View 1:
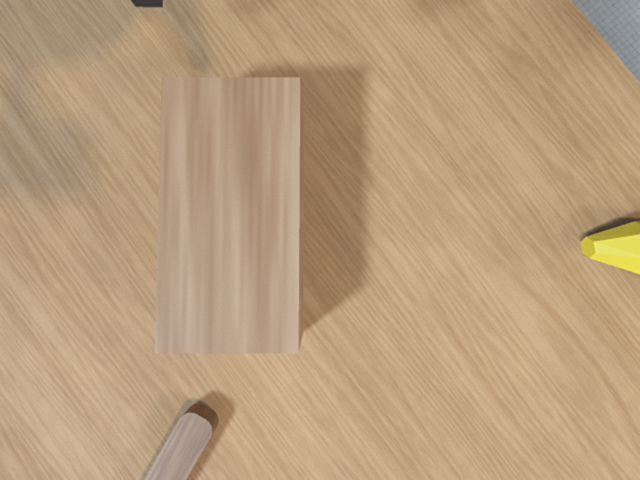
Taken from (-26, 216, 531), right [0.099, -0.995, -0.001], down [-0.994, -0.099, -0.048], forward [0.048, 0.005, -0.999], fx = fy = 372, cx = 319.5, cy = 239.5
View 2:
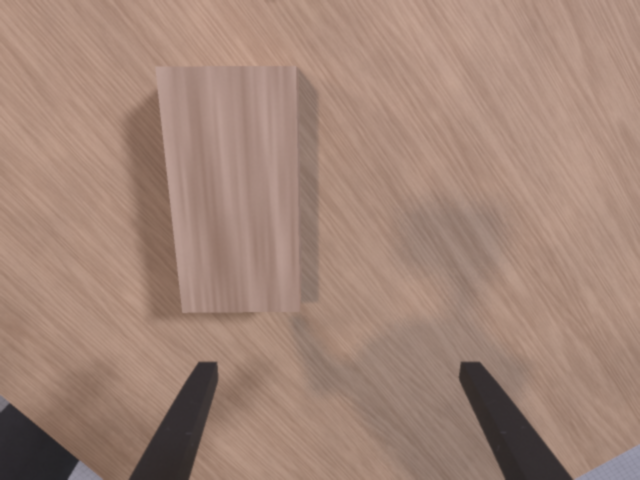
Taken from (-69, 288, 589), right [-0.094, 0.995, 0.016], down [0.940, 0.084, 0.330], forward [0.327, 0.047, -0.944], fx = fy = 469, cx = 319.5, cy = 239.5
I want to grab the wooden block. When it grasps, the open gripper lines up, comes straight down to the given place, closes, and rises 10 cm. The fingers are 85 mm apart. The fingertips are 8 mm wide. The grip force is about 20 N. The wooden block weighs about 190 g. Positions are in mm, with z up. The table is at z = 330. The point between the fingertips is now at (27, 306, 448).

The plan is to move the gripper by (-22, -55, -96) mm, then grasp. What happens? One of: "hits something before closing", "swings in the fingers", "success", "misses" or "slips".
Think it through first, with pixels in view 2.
Open fingertips: (146, 217) and (309, 217)
Their height above the table: 22 mm
Way in: clear.
The fingers overlap it by 22 mm from their tips.
Width at the pads: 59 mm
Once gripped, the pads press on it head-on.
Weight: about 190 g
Center of mass: (240, 189), 15 mm horizontally from the middle of where it's gripped
The pads can hold that.
Answer: success

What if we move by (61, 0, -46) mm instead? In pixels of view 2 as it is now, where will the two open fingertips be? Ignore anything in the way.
(233, 420) and (407, 420)

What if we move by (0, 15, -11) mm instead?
(264, 355) and (490, 355)
